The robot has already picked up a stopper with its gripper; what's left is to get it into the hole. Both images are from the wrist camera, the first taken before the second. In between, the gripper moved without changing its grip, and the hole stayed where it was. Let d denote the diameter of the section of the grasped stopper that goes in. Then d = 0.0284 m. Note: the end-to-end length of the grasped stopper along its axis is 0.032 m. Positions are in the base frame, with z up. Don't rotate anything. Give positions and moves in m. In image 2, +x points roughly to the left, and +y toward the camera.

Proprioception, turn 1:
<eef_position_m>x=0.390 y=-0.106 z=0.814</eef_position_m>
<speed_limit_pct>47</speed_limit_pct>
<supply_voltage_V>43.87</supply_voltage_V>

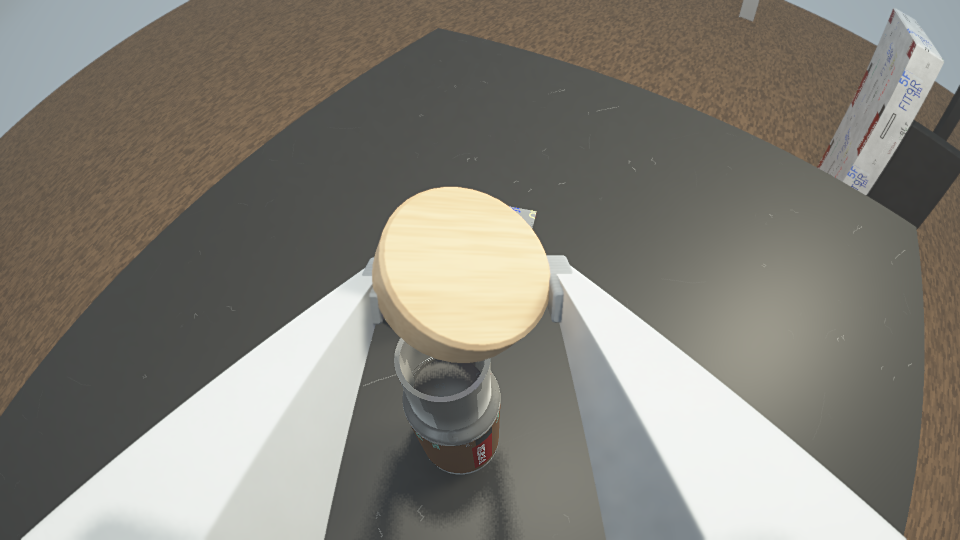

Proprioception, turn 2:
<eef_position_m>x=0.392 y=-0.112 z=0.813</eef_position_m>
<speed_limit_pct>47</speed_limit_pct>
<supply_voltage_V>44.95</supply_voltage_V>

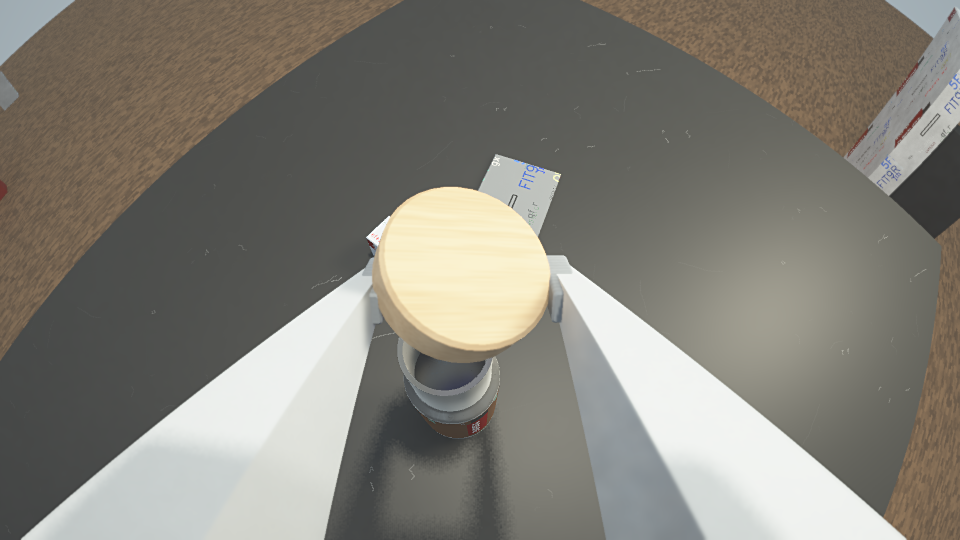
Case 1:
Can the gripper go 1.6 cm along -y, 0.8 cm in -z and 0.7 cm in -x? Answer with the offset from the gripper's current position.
x=-0.007 y=-0.016 z=-0.008
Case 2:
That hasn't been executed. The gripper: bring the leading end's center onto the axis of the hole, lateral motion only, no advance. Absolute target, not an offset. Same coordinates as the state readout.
x=0.391 y=-0.111 z=0.813
